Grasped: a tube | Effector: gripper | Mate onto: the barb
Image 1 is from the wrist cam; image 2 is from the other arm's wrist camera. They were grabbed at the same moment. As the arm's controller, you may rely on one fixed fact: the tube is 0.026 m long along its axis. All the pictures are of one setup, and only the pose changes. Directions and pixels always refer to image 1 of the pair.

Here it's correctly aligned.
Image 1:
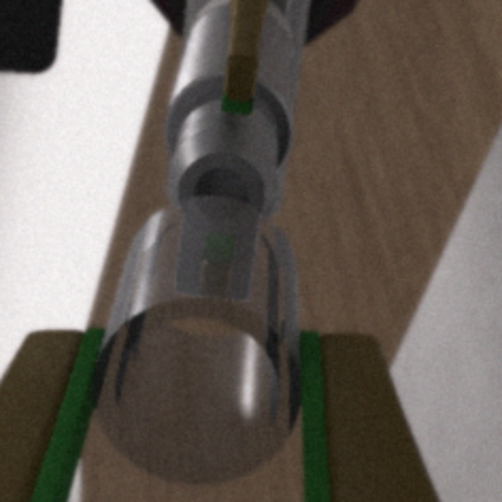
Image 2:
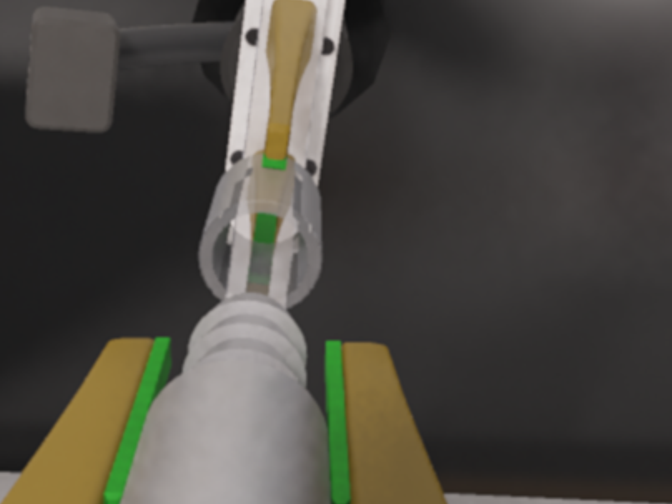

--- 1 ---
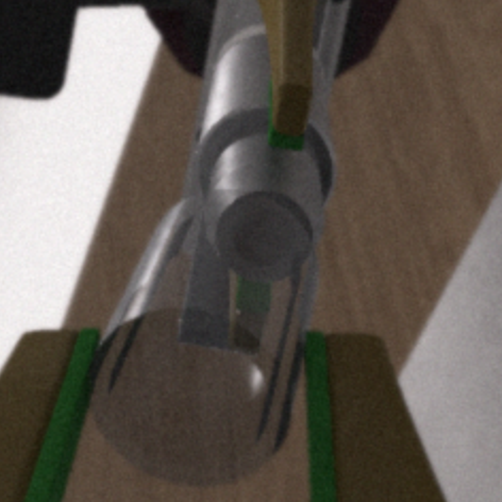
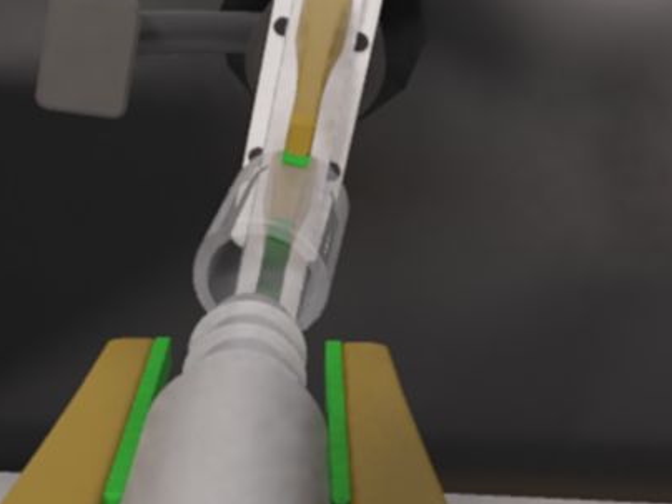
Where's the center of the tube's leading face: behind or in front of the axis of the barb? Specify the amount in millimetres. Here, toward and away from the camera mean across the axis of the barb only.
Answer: Behind, 0.3 mm
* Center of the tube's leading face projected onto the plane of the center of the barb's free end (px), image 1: (236, 237)
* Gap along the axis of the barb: 9.3 mm

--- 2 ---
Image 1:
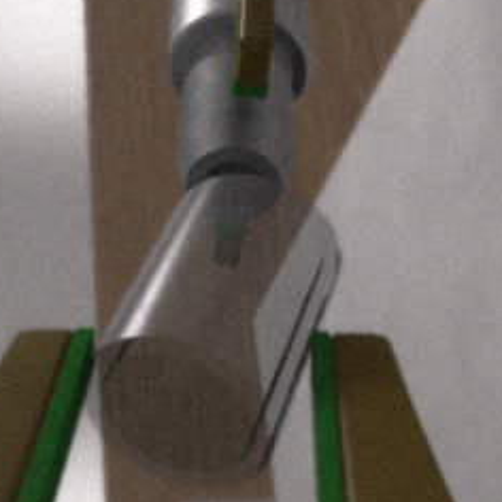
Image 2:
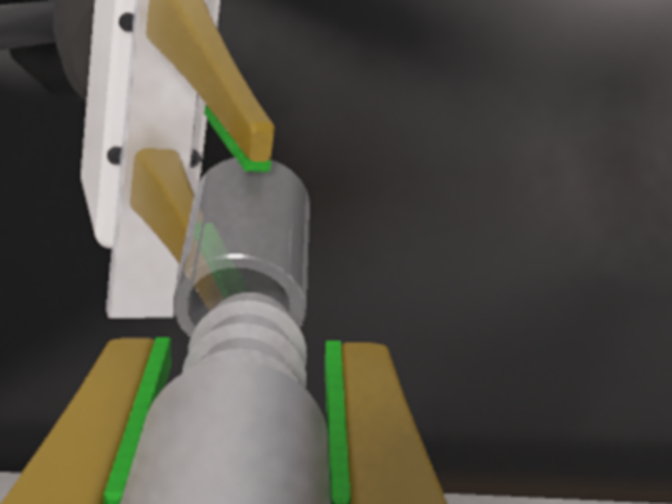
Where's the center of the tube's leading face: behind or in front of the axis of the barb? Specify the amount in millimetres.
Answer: In front, 2.2 mm
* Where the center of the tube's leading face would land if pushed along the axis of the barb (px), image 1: (258, 172)
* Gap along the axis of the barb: 13.5 mm

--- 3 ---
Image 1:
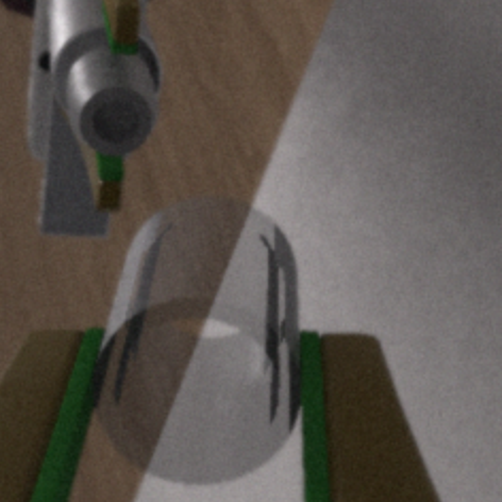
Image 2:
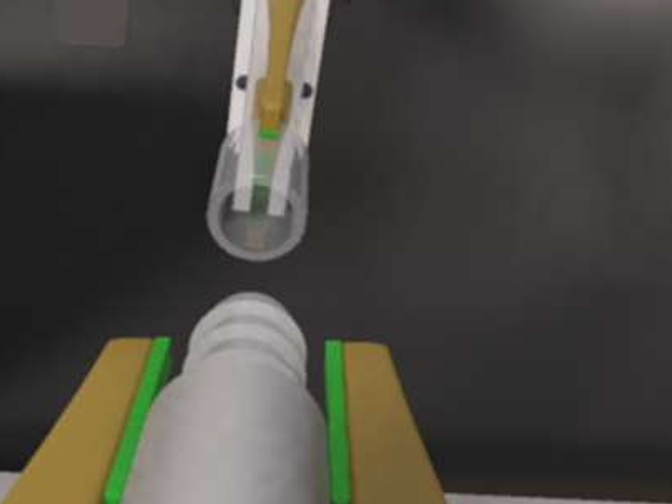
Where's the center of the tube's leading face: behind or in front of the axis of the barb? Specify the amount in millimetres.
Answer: In front, 0.2 mm
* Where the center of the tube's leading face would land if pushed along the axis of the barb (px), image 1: (160, 109)
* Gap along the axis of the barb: 63.8 mm
